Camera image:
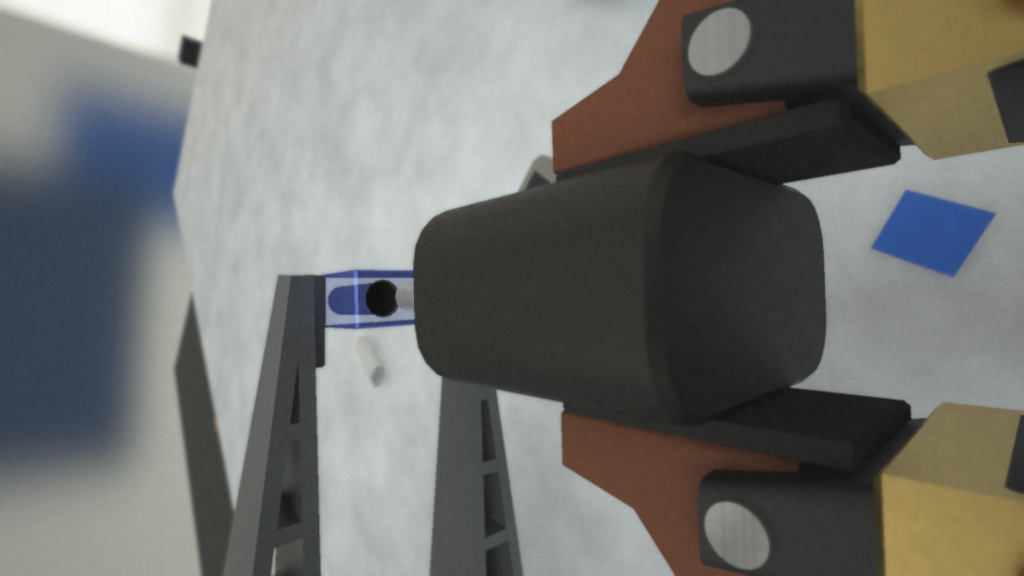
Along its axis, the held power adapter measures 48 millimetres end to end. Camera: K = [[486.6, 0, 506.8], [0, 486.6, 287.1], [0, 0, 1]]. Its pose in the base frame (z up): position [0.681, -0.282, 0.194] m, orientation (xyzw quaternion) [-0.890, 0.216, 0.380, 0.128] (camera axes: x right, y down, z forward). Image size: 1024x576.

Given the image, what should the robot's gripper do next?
It's lined up and straight, so guide it straight in.
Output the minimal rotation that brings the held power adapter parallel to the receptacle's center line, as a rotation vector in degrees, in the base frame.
[0, 0, 1]
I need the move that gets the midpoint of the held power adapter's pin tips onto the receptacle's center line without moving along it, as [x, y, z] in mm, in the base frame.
[0.0, -0.1, -0.1]
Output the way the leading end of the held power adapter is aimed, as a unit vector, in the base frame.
[-0.89, 0.46, -0.02]
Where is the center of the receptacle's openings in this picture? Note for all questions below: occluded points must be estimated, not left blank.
(432, 296)
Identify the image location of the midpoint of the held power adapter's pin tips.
(457, 295)
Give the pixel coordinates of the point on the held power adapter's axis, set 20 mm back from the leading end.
(544, 292)
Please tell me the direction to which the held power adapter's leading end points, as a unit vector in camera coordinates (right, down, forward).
[-0.67, 0.03, 0.75]
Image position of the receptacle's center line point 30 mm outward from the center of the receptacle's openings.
(557, 290)
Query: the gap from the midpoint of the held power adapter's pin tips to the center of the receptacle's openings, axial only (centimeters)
0.8 cm
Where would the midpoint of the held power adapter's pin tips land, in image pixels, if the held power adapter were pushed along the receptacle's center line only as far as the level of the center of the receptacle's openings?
(431, 296)
